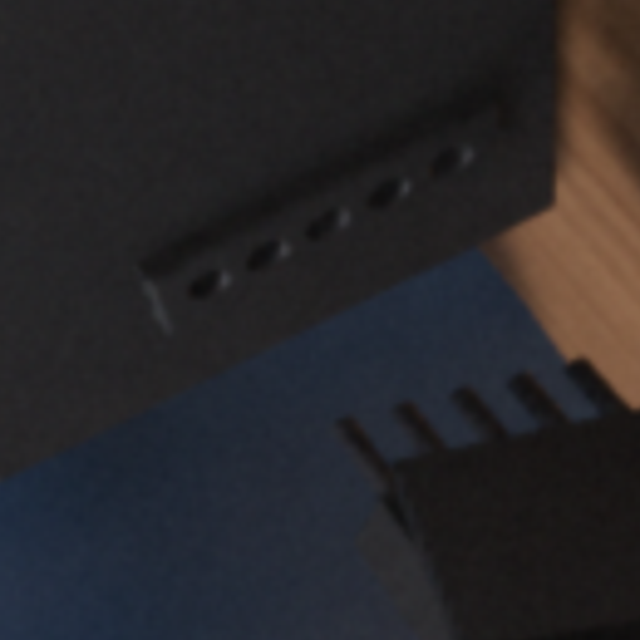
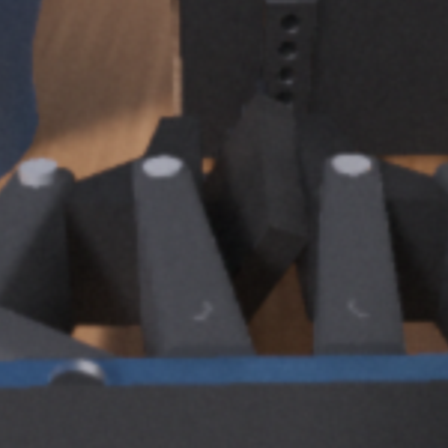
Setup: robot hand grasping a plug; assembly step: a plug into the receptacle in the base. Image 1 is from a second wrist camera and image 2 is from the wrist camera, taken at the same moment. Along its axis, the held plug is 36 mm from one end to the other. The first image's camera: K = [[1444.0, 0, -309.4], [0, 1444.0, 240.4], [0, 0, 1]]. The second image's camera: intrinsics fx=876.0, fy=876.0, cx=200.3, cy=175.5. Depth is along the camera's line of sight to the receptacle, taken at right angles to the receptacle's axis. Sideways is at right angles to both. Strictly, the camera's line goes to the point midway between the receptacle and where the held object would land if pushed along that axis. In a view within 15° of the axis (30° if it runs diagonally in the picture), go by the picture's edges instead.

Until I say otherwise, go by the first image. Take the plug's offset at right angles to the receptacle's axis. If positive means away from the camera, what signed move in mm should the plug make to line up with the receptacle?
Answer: -9.9 mm
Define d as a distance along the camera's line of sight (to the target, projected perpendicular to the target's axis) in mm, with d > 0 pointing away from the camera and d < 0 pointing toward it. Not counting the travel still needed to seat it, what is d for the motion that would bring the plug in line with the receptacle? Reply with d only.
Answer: -9.9
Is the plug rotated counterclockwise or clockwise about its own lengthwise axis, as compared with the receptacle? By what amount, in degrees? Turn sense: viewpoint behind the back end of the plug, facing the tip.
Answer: 25° clockwise
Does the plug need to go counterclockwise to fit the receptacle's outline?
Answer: Yes
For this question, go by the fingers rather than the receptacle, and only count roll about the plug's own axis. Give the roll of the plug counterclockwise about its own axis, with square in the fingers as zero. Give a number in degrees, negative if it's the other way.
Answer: -25
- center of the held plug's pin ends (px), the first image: (460, 393)
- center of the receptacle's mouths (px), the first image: (327, 224)
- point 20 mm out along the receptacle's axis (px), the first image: (485, 424)
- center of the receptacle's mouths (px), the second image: (286, 75)
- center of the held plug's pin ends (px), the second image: (233, 131)
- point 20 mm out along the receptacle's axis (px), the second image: (298, 147)
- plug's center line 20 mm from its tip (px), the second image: (238, 216)
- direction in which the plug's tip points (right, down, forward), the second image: [-0.01, -0.65, 0.76]
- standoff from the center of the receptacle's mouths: 12.8 mm
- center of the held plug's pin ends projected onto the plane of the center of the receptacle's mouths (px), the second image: (230, 86)
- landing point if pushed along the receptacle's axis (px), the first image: (366, 274)
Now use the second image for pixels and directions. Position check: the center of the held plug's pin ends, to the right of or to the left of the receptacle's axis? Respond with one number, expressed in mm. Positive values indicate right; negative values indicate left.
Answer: -9.9
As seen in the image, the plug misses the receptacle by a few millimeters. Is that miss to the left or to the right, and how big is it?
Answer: To the left, 9.9 mm
